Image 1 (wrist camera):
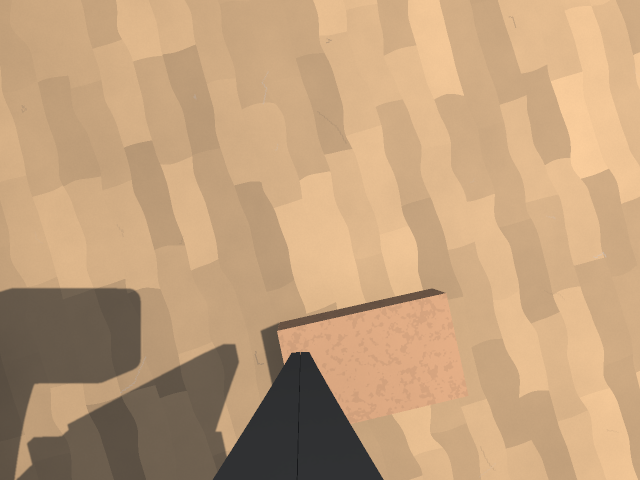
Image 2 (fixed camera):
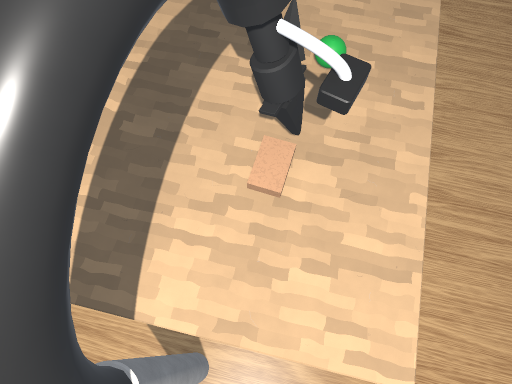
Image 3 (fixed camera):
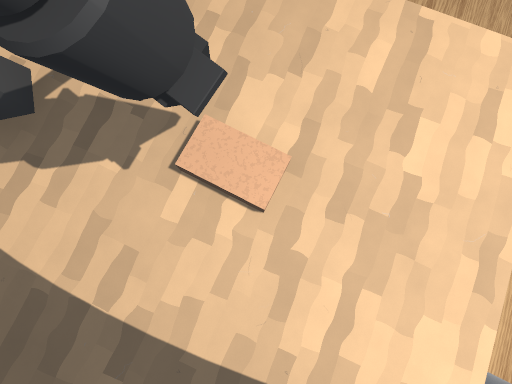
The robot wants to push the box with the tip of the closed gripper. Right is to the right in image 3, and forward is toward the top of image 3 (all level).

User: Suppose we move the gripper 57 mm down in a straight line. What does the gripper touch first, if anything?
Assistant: The box
